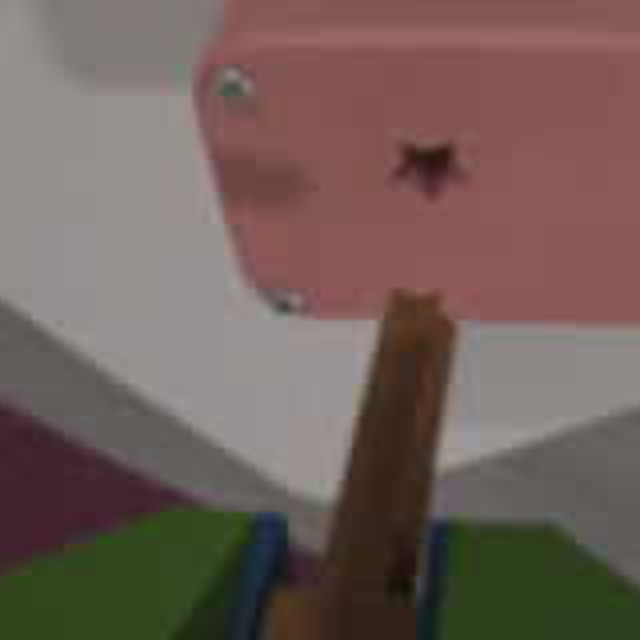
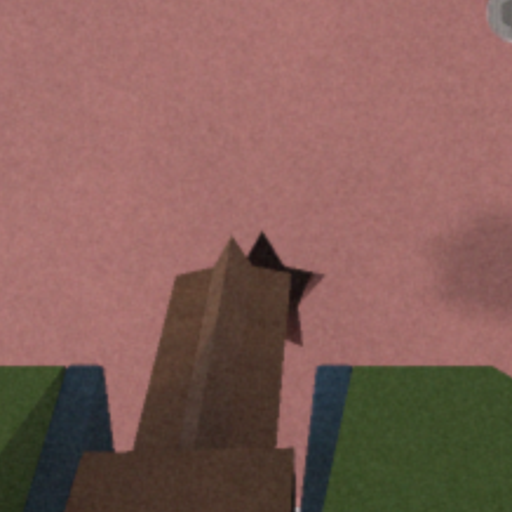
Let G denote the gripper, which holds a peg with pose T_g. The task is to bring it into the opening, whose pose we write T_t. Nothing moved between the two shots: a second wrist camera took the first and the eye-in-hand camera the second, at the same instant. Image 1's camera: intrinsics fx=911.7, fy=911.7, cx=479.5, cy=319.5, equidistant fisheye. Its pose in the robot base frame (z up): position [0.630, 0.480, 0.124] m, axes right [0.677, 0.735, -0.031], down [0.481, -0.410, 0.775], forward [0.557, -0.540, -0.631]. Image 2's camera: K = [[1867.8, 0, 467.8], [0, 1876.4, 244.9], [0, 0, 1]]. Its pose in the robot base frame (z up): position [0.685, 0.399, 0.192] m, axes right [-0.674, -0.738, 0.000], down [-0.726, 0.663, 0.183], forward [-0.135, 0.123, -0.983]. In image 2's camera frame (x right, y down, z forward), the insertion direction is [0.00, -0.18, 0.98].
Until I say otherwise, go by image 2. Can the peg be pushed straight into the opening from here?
No. Tilt the peg's tail end 3° to the left and 9° toward the top of the picture, pivoting on its leading end. Move the peg 3.8 mm toward the bottom of the picture. Then slide it straight in.
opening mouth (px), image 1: [428, 170]
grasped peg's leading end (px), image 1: [418, 314]
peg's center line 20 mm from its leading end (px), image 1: [385, 474]
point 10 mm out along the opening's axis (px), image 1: [421, 236]
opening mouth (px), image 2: [263, 294]
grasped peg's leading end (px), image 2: [234, 291]
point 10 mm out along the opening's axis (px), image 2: [248, 324]
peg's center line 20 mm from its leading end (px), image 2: [214, 416]
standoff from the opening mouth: 17.0 mm
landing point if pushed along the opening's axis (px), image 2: [261, 245]
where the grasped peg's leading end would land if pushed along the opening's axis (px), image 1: [430, 196]
